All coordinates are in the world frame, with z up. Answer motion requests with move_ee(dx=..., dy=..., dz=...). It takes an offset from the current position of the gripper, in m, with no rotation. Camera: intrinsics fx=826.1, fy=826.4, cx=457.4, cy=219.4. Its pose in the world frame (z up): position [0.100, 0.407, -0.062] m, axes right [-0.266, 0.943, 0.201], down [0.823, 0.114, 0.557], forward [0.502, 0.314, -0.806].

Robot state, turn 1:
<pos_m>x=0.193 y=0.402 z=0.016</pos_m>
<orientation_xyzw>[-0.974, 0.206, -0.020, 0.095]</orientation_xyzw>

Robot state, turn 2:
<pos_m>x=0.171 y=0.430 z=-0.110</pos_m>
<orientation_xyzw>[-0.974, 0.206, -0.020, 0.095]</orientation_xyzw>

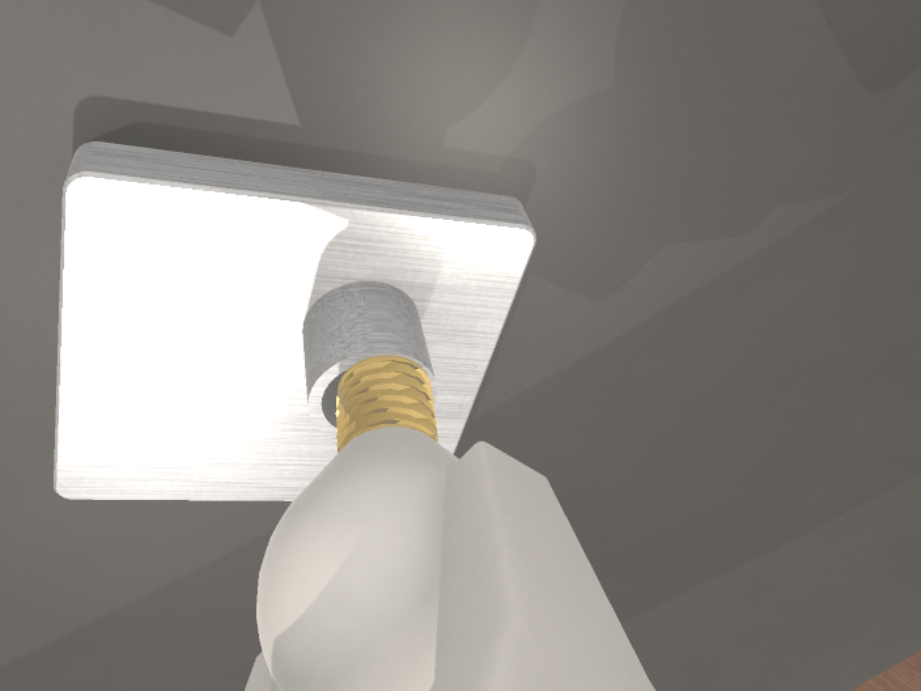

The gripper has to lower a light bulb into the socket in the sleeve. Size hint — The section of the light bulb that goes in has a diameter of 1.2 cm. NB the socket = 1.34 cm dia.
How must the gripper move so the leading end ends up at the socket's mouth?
move_ee(dx=0.004, dy=0.000, dz=-0.002)
